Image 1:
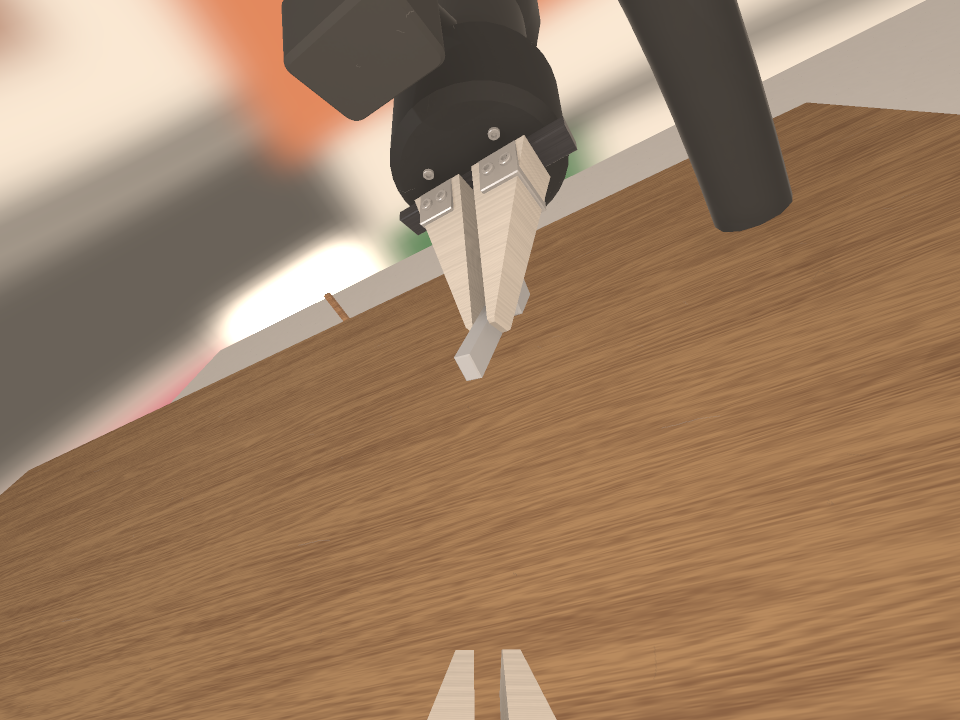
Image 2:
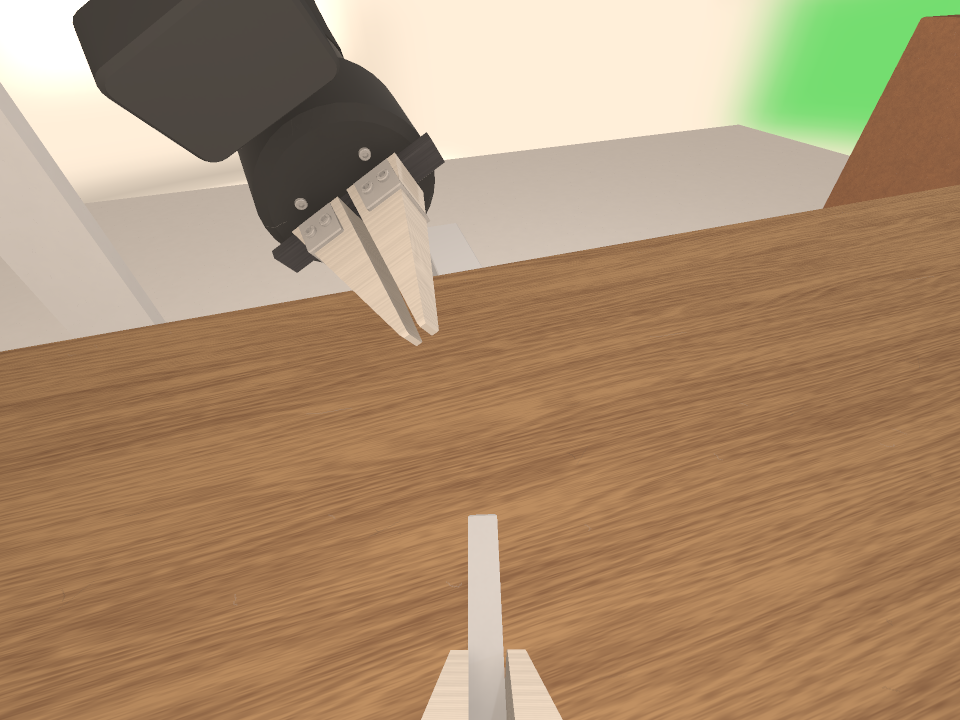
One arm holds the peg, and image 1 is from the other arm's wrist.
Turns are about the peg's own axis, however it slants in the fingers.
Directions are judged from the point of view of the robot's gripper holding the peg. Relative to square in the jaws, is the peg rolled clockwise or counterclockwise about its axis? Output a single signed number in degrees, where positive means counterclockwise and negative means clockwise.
4
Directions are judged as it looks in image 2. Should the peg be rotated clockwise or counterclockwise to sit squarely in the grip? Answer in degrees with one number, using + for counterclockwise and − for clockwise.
-4
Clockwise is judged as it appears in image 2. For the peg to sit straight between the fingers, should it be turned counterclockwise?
no
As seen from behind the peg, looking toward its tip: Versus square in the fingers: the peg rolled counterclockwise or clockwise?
counterclockwise
